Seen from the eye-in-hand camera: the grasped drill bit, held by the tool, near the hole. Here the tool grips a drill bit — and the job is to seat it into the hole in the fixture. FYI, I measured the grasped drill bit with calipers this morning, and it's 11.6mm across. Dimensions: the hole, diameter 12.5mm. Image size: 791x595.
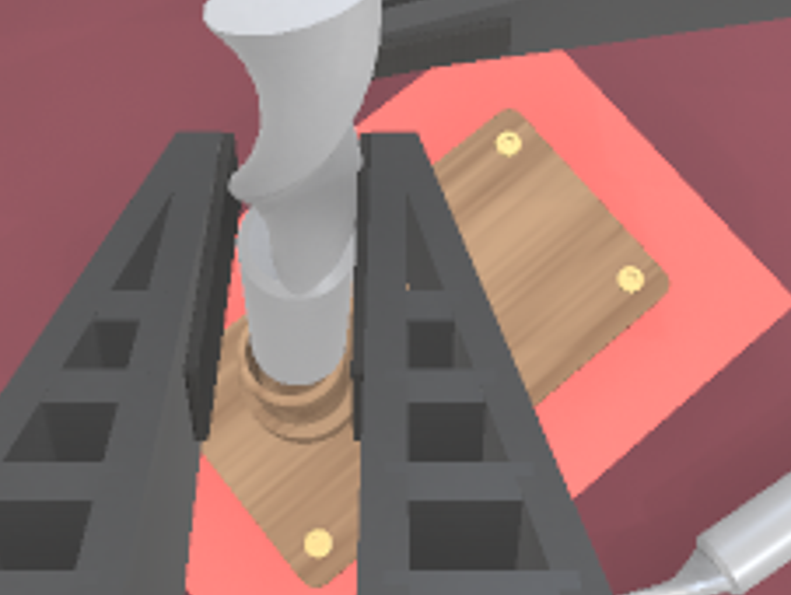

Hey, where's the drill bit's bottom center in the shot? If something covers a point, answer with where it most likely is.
(298, 341)
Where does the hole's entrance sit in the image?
(290, 350)
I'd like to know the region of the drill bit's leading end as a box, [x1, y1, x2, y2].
[261, 305, 336, 378]
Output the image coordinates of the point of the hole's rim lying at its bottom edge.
(289, 395)
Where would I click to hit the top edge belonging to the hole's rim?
(291, 306)
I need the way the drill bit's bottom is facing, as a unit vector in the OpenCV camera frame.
[-0.07, 0.36, 0.93]
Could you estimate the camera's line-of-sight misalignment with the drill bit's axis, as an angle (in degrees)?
15.0 degrees
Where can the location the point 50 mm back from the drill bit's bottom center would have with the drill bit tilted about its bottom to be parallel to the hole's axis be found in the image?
(256, 236)
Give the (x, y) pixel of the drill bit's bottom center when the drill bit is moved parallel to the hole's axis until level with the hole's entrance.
(308, 366)
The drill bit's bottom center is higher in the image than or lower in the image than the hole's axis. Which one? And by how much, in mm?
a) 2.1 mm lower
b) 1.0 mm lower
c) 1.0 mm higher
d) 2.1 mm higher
a
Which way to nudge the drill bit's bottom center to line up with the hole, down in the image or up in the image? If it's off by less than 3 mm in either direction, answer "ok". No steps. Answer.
ok
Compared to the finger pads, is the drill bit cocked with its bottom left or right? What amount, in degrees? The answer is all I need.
Left, 3.8 degrees
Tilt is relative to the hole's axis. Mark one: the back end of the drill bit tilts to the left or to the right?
right
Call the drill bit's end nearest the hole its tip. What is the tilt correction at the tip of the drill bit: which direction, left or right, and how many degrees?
Right, 3.8°
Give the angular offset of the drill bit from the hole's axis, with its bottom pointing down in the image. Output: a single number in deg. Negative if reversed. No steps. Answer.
+4.7
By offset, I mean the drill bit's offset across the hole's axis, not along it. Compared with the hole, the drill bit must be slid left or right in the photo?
Left
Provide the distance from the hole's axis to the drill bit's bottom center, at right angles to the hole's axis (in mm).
3.3 mm
